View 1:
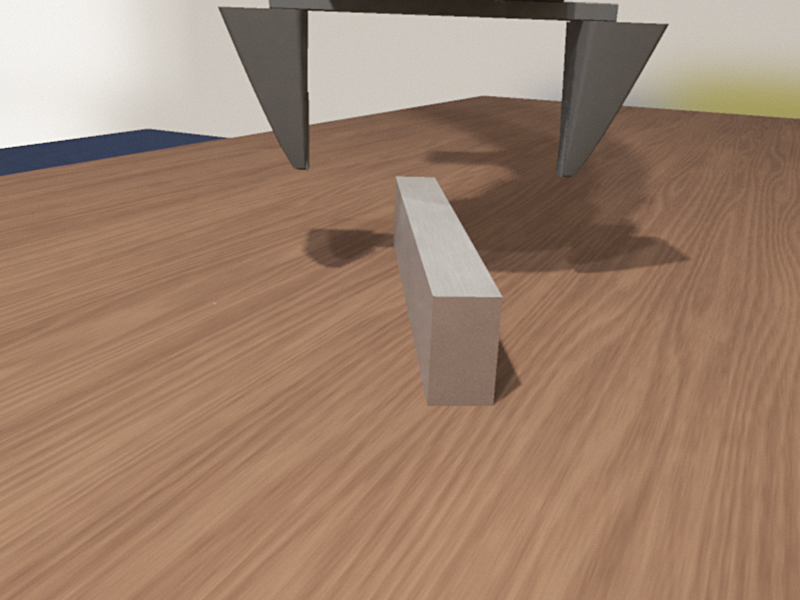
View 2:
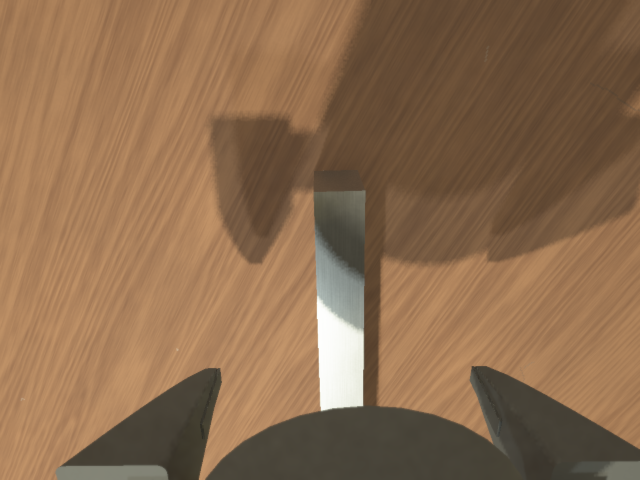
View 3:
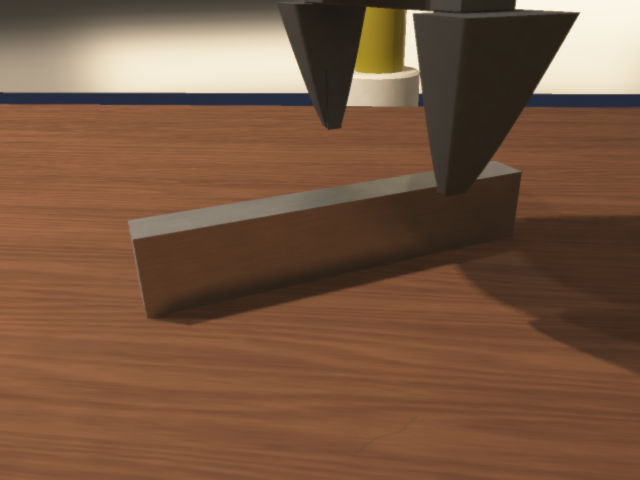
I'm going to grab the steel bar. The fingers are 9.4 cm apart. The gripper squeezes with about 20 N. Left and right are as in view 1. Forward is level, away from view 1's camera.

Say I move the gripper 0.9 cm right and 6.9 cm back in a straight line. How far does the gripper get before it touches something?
All the way
